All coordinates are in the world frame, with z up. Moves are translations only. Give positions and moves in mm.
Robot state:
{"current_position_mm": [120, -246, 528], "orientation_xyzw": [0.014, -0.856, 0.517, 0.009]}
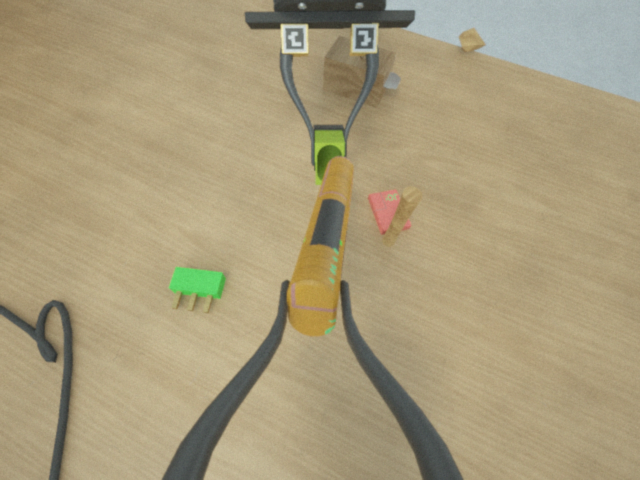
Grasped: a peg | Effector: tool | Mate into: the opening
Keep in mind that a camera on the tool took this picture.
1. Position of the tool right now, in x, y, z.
[120, -246, 528]
